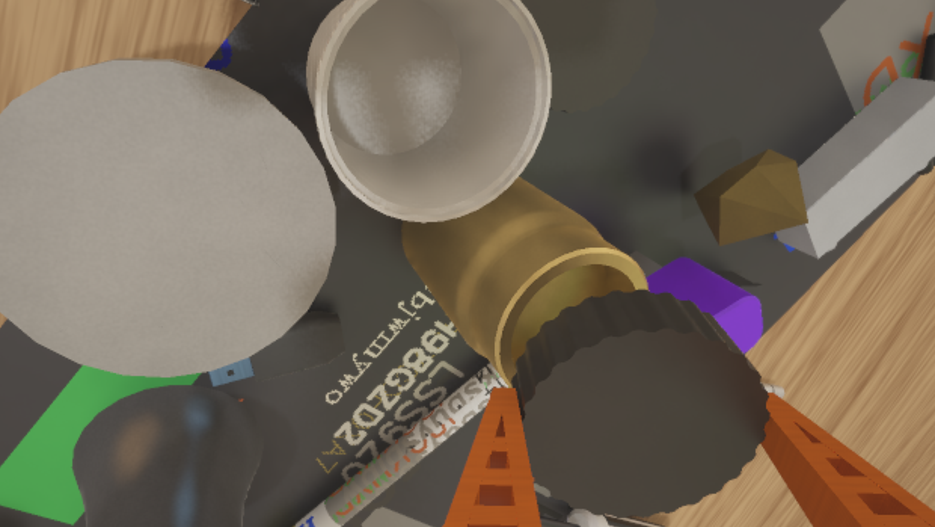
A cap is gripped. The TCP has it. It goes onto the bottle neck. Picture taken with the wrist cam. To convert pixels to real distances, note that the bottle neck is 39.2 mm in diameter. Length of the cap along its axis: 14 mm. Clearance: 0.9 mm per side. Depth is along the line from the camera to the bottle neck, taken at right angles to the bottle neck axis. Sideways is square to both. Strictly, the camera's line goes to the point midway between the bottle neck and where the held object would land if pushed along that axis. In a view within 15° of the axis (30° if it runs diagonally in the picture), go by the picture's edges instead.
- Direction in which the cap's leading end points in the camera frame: [0.03, -0.43, 0.90]
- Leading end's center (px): (621, 385)

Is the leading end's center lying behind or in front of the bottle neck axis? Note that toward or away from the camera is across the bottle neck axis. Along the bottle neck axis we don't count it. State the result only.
Behind

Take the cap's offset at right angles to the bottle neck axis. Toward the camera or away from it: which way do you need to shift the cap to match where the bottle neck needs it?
Toward

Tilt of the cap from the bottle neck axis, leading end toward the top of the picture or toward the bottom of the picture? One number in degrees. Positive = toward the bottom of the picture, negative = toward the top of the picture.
-15

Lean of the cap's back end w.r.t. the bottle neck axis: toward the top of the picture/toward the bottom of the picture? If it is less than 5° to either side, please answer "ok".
Down
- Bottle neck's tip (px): (576, 330)

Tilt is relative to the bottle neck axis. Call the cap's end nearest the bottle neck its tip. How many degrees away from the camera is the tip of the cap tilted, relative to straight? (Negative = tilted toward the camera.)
15°

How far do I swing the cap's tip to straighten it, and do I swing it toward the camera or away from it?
15°, toward the camera
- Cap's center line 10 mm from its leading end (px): (635, 419)
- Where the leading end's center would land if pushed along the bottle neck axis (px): (582, 347)
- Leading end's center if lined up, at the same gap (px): (615, 367)
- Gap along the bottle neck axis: 14 mm
